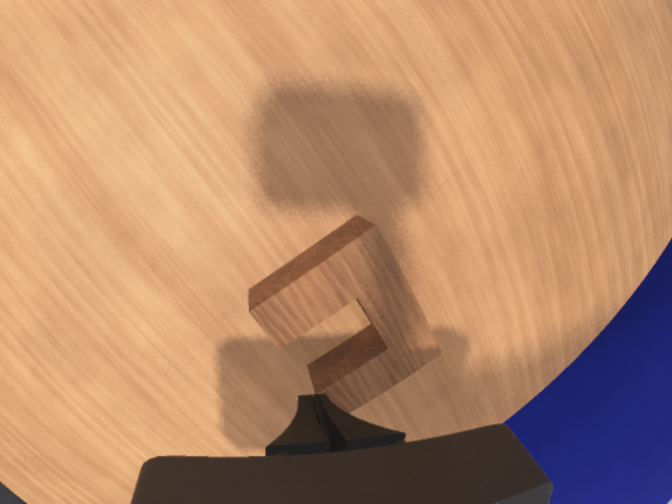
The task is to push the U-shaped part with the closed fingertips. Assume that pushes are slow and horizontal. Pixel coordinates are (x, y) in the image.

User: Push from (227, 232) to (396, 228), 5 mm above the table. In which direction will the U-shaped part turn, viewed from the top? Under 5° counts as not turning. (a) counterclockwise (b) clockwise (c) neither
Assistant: b
